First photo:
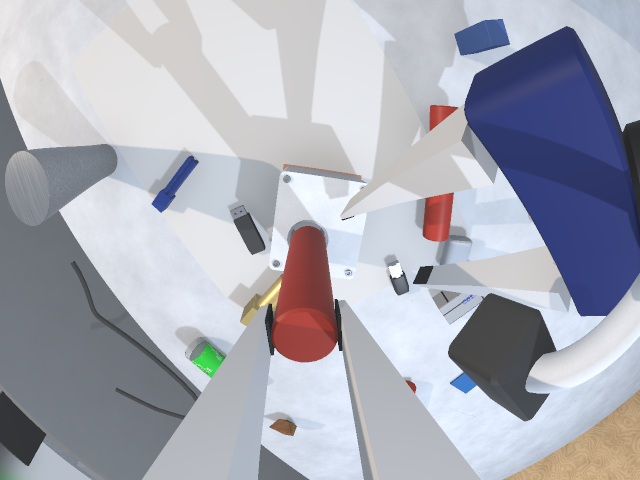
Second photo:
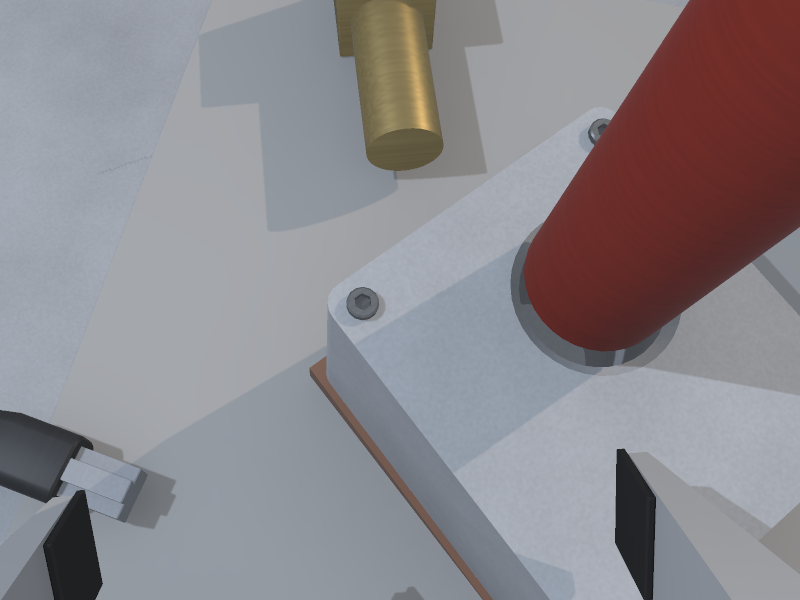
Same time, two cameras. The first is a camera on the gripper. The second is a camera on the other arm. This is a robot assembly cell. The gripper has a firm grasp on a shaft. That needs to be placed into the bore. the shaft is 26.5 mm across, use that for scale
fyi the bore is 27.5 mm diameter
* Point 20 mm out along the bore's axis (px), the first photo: [308, 248]
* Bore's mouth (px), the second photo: [596, 289]
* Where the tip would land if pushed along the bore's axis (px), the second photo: [591, 285]
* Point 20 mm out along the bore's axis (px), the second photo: [635, 250]
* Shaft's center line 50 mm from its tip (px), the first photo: [306, 267]

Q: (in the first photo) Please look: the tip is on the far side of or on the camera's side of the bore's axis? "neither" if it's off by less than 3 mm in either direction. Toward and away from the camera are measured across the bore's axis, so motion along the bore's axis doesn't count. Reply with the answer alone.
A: neither

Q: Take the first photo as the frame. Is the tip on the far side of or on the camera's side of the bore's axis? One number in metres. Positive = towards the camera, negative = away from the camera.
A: -0.001
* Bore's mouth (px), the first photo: [307, 239]
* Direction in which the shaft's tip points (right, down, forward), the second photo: [-0.10, 0.31, 0.94]

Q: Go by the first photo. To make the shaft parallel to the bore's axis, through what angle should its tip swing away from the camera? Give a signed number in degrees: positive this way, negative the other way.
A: -0.1
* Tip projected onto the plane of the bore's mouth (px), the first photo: [308, 241]

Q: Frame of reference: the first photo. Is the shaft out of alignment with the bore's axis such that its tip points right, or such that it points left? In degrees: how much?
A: Right, 1.3°
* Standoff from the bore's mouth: 0.003 m
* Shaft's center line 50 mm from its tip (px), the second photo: [726, 142]
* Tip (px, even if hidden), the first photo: [308, 242]
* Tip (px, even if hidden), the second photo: [595, 280]
